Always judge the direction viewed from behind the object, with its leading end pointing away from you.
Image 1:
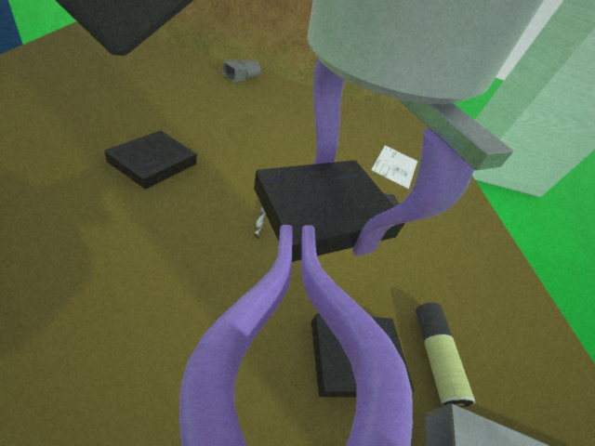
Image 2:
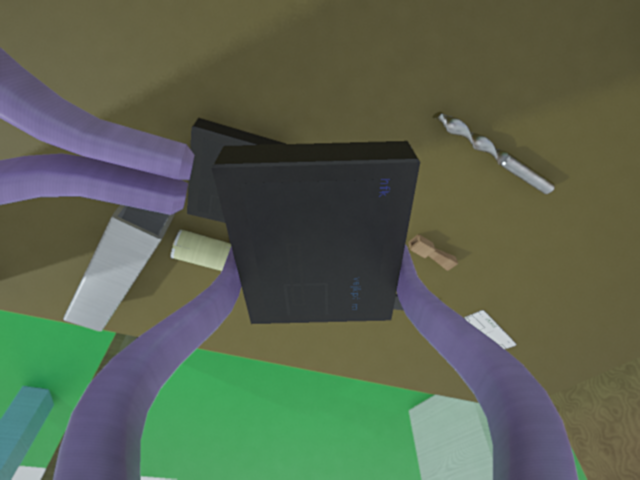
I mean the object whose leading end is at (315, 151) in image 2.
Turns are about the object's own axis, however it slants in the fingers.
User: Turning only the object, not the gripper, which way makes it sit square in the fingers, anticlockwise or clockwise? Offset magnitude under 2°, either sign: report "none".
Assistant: none
